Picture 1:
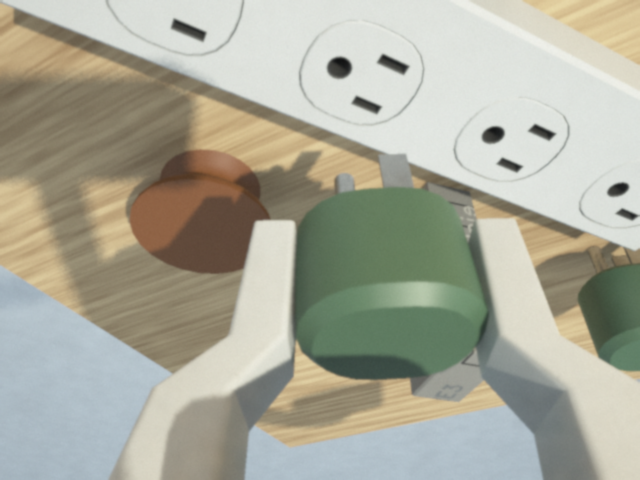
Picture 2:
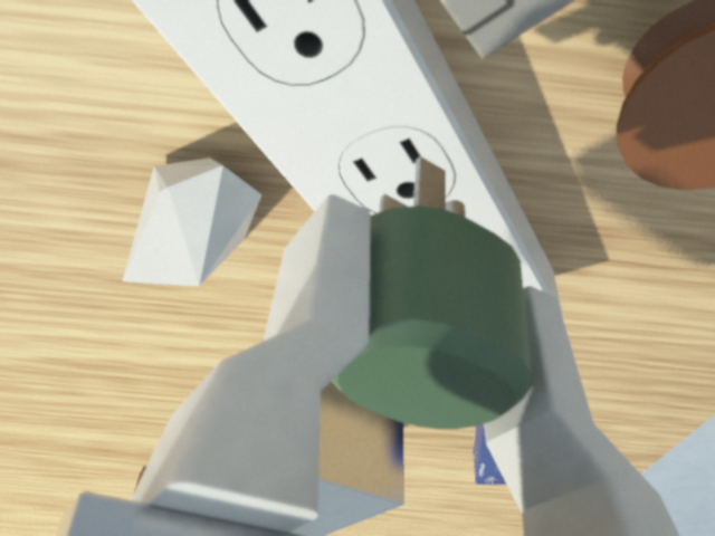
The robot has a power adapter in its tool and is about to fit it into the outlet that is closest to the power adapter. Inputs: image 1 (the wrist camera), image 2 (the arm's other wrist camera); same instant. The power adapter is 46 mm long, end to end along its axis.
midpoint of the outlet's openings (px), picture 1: (361, 77)
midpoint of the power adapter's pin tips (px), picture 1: (368, 178)
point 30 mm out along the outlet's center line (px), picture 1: (367, 159)
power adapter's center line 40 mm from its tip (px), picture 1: (389, 318)
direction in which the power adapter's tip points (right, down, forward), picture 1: [-0.04, -0.73, 0.69]
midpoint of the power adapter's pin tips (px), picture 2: (432, 194)
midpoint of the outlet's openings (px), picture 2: (397, 174)
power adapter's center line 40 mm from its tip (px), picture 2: (426, 359)
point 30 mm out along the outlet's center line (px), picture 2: (397, 268)
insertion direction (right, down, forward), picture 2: [0.04, -0.77, 0.64]
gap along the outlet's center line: 20 mm
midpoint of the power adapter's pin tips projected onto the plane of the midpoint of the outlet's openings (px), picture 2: (429, 134)
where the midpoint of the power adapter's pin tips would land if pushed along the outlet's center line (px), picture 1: (364, 125)
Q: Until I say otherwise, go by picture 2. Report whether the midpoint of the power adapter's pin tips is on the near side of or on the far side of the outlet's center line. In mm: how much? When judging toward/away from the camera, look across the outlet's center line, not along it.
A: near side, 12 mm
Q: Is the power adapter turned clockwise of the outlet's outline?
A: No.
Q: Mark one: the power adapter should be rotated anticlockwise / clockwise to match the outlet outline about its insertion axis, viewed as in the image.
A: clockwise
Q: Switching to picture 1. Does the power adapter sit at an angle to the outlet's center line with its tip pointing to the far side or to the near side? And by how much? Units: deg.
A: far side, 2°
